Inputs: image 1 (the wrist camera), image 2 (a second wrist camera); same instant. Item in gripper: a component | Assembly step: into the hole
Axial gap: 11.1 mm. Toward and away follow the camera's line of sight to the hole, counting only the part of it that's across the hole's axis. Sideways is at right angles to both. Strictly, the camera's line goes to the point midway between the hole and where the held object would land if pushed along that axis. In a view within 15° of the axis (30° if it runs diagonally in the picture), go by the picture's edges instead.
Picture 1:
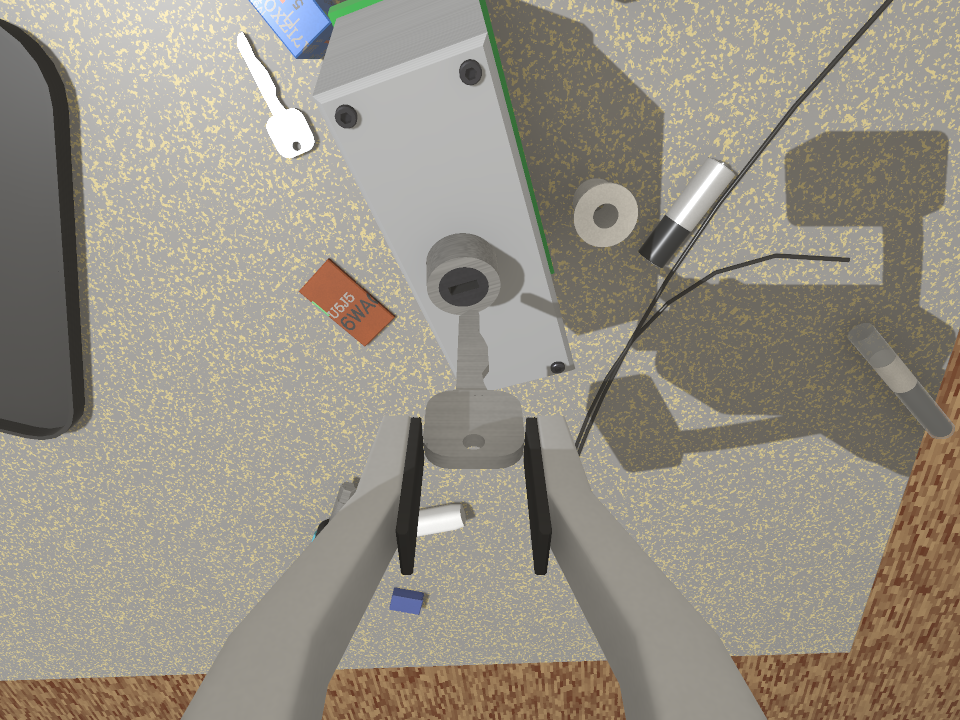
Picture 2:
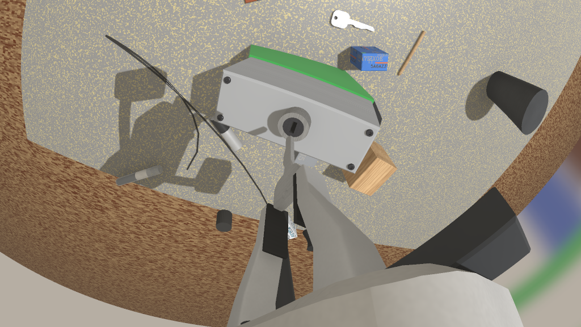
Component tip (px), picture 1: [473, 313]
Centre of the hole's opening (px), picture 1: [463, 287]
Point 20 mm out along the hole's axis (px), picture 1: [468, 340]
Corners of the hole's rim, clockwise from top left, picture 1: [447, 287], [476, 279], [479, 287], [451, 295]
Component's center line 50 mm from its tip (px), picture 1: [473, 459]
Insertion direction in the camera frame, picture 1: [-0.07, -0.73, 0.68]
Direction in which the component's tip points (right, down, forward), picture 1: [0.00, -0.59, 0.81]
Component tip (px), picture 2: [288, 138]
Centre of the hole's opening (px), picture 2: [293, 127]
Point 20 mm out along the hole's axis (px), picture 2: [286, 142]
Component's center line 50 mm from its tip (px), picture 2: [288, 200]
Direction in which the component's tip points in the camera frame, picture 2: [0.00, -0.59, 0.81]
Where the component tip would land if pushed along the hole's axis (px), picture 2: [292, 130]
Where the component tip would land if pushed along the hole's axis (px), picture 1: [470, 285]
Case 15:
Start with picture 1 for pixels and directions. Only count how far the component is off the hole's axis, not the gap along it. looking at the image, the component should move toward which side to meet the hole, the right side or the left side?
the left side
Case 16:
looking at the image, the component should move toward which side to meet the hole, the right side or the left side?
the left side
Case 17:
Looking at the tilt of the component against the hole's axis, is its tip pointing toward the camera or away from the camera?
Away
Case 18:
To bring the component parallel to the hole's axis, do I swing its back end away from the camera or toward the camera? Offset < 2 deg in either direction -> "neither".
Away
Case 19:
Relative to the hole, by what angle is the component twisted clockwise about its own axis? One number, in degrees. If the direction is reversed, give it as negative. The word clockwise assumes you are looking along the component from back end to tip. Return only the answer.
18
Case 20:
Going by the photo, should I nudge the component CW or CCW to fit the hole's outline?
Nudge it 18° CCW.
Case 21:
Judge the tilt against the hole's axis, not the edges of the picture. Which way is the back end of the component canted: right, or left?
It's canted left.
